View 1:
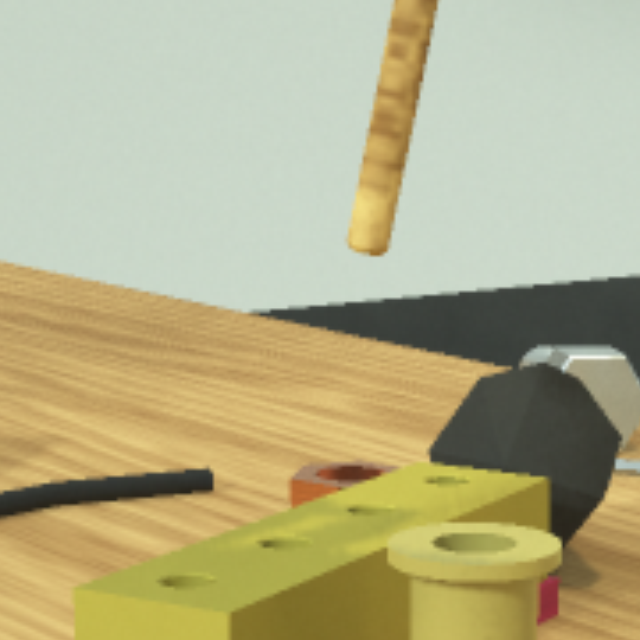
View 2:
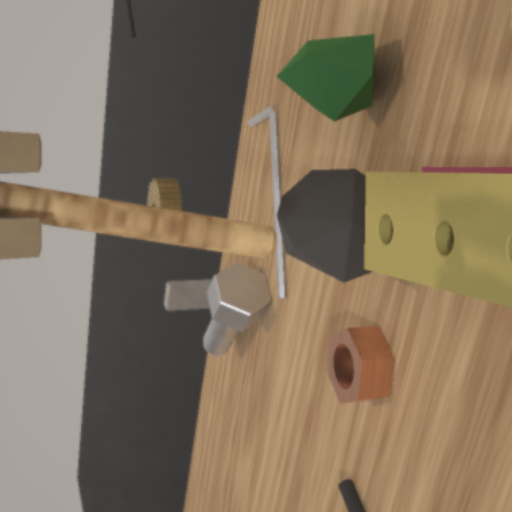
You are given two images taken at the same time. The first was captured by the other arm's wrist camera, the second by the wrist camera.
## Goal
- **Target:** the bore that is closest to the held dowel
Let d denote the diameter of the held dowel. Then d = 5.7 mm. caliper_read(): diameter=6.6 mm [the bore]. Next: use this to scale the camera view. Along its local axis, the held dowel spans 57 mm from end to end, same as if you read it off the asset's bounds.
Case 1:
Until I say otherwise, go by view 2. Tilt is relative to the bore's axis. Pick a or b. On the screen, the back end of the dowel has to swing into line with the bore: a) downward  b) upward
a
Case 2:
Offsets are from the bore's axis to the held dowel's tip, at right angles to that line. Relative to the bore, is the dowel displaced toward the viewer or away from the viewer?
Toward the viewer
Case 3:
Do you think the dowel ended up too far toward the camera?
Yes
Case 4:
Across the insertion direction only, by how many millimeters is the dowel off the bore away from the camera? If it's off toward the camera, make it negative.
-1.3 mm
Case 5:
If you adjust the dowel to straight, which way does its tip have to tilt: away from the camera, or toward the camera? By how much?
Away from the camera, 6 degrees
